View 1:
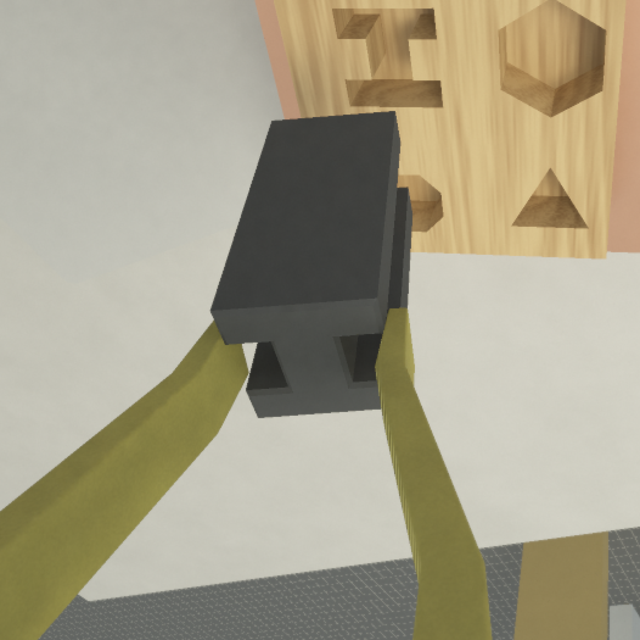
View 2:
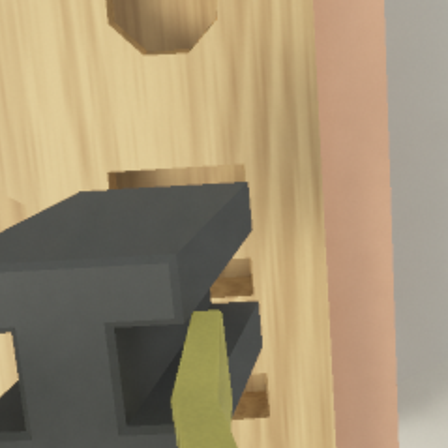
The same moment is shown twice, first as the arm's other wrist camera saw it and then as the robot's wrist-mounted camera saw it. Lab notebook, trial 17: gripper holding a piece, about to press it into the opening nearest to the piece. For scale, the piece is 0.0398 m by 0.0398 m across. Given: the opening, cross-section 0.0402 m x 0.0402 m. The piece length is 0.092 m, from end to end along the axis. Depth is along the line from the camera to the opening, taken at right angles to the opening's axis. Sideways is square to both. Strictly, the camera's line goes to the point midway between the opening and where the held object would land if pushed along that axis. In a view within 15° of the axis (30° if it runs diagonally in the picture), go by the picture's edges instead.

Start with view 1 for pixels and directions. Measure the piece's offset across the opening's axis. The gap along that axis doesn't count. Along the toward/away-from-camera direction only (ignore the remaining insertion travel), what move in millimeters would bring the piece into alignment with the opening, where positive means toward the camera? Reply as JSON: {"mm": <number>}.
{"mm": 5.0}
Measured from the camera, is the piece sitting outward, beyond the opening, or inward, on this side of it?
Outward
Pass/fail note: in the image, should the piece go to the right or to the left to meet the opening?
To the left
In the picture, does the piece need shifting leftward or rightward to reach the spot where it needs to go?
It needs shifting leftward.
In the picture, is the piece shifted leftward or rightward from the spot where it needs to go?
It's shifted rightward.
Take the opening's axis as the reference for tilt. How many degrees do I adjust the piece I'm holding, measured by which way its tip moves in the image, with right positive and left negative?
9°
